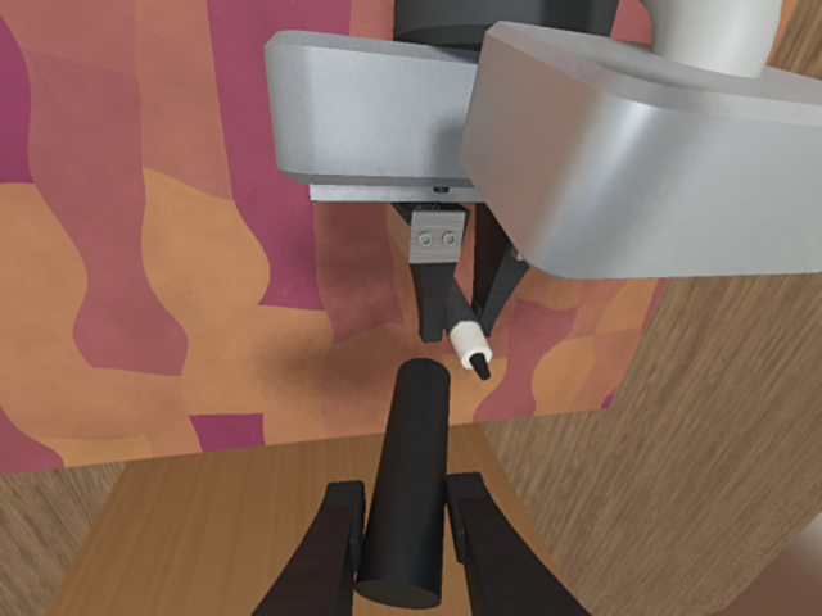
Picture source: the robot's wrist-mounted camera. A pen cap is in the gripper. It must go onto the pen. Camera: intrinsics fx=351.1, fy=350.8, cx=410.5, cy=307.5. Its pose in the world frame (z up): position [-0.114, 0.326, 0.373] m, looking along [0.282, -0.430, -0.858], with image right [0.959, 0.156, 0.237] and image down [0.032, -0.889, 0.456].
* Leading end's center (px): [423, 376]
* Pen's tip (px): [485, 376]
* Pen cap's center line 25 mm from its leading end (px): [415, 448]
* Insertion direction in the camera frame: [-0.20, -0.62, 0.76]
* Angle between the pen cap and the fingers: 23 degrees
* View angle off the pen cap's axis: 49 degrees
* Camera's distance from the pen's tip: 13.1 cm
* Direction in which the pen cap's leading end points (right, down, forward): [0.12, -0.60, 0.79]
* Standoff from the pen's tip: 4.5 mm
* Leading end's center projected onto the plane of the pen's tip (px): [420, 365]
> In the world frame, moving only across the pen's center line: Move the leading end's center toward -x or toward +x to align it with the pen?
+x
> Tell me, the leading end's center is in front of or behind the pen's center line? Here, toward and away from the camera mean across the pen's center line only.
In front
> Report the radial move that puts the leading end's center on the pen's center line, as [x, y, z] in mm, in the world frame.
[25.9, -6.3, -1.2]
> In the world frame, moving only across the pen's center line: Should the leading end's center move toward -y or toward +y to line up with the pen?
-y
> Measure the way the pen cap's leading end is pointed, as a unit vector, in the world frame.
[0.32, 0.22, -0.92]
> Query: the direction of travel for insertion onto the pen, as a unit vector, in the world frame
[0.00, 0.19, -0.98]
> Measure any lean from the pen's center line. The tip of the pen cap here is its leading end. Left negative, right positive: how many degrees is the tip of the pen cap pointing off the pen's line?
17°
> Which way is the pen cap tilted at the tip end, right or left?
Right
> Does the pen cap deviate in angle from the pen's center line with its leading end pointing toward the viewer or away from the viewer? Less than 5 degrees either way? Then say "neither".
Away
